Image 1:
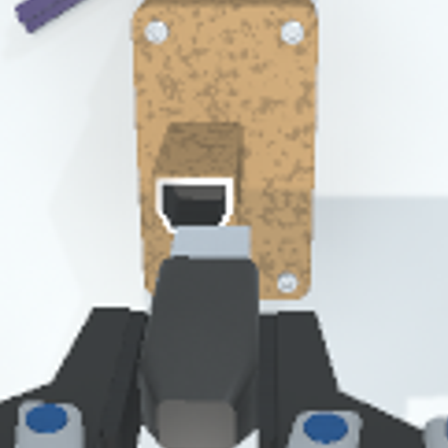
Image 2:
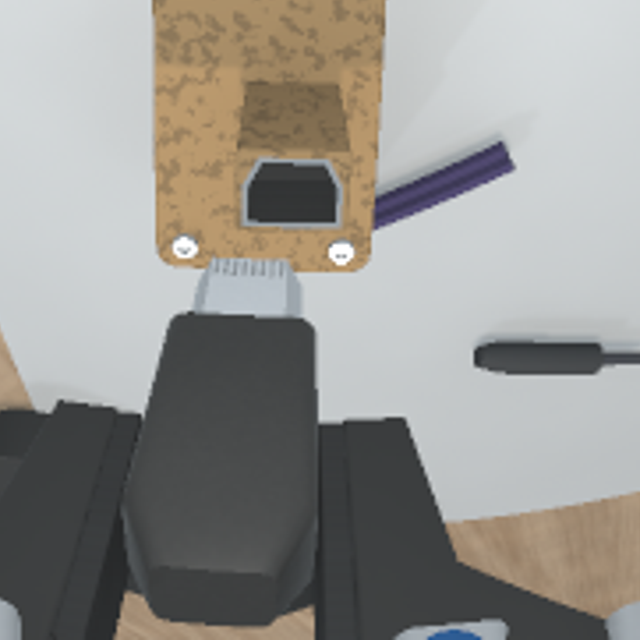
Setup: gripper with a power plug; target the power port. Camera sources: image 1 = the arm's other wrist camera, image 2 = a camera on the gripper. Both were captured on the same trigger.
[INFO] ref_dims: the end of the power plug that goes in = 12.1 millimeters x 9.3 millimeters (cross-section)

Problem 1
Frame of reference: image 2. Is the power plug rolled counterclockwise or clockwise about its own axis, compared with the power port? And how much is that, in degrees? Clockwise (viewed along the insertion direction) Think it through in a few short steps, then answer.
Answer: Across its tip, its midline runs from (198, 286) to (301, 291)
Matched to the power port, that would run from (198, 286) to (301, 291)
So it's rolled about 0°
So: 0°
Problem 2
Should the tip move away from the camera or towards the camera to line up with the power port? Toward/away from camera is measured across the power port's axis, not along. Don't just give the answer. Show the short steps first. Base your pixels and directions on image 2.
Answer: Image 2: tip at (249, 289), power port at (292, 193)
Image 1: tip at (213, 249), power port at (194, 206)
Let g be the gap along the axis, d the offset away from image 2's camera, and s the offset to the right in image 2
s ≈ -4.9 mm
In image 2 it looks 11.9 mm out along the axis: 0.46 g + 0.89 d + 0.04 s = 11.9
In image 1 it looks 6.4 mm out along the axis: 0.43 g - 0.89 d + 0.16 s = 6.4
Solving: g = 21.7 mm, d = 2.4 mm
So: towards
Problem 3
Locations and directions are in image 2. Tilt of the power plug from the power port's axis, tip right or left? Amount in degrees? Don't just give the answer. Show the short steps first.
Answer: Tip at (249, 289)
30 mm back along its center line: (229, 464)
If it were straight, that would be at (233, 464)
The difference has a component of 4.4 px left
At about 11.59 px/mm, that's 4.4 / 11.59 = 0.4 mm
Its tail end leans asin(0.4 / 30) = 1° that way, so its tip points right
So: 1° right
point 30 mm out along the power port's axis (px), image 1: (179, 287)
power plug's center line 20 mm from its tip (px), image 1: (207, 314)
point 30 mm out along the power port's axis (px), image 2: (292, 314)
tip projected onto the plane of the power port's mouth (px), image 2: (257, 207)
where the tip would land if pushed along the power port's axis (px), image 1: (220, 195)
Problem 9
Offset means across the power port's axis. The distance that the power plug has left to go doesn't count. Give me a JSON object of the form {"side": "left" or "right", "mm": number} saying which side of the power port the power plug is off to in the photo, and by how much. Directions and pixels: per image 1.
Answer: {"side": "right", "mm": 4.5}
